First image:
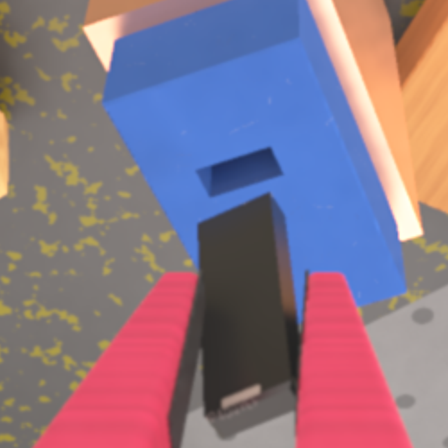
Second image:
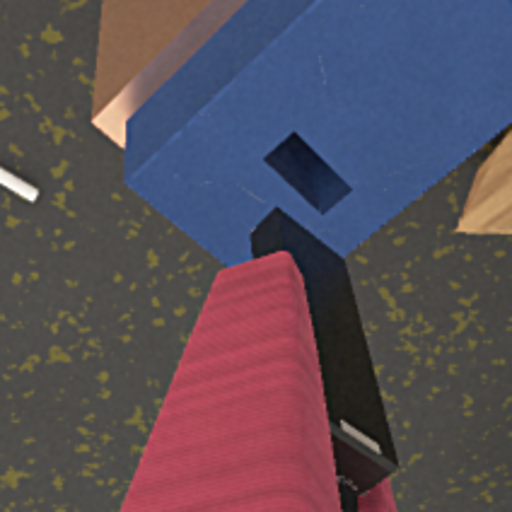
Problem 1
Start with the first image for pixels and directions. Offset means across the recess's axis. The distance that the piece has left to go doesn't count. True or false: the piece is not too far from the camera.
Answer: True
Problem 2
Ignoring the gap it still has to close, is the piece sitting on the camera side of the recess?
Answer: Yes
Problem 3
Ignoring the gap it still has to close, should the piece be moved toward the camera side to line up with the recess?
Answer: No
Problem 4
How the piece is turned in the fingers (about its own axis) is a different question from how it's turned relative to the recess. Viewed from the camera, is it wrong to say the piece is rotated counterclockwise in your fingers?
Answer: No
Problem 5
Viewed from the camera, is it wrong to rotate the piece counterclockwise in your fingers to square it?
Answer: Yes
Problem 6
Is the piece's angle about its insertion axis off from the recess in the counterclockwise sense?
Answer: Yes.
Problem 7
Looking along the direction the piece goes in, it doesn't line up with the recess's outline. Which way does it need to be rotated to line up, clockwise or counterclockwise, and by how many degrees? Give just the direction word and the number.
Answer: clockwise 5
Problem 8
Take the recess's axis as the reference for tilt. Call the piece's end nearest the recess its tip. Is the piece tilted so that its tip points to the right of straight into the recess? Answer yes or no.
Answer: no
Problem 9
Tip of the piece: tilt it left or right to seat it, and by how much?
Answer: Right by 4°
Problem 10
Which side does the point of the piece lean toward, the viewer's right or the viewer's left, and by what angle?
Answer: The viewer's left, 4°
